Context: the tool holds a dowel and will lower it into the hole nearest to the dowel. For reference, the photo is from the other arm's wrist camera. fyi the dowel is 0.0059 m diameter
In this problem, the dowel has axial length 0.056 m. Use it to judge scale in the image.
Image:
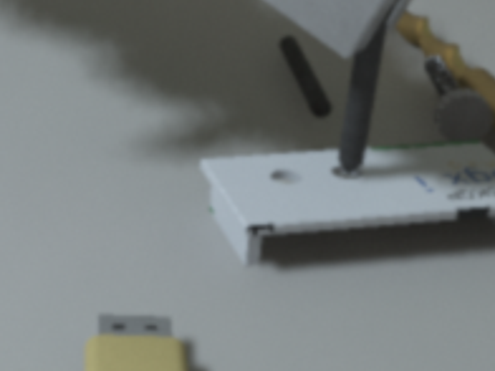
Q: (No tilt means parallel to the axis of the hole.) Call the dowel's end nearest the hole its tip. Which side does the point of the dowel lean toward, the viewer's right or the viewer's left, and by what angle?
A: The viewer's left, 2°
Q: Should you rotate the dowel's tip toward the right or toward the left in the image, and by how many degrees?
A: Toward the right, 2°
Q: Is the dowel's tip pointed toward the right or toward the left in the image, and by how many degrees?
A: Toward the left, 2°
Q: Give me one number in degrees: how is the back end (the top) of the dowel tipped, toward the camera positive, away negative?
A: +7°
